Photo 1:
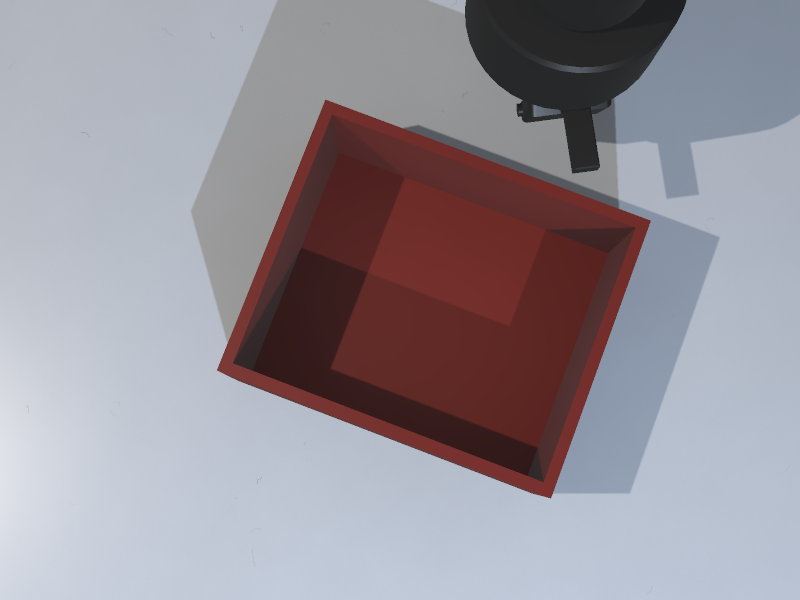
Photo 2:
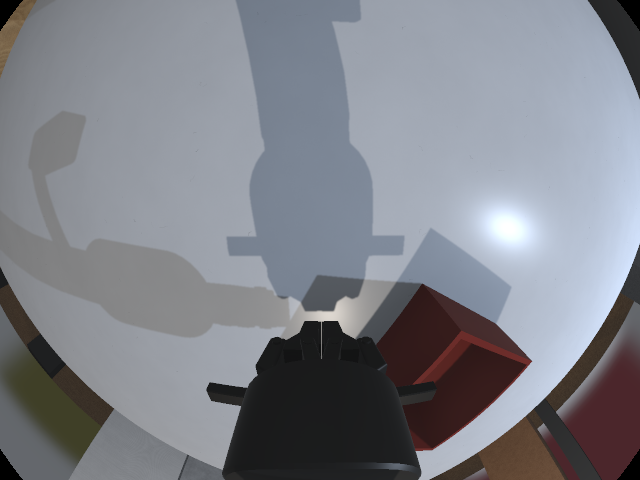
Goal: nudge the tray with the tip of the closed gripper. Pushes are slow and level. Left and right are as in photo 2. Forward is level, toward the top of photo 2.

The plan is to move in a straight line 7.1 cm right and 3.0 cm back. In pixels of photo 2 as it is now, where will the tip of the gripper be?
(423, 363)

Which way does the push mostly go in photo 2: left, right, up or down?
right

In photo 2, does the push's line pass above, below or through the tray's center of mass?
Above it

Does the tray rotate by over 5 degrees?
Yes

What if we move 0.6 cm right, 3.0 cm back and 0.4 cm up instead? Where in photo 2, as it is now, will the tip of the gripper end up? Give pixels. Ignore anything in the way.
(330, 375)

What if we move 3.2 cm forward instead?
(321, 289)

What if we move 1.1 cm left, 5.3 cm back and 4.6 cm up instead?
(301, 447)
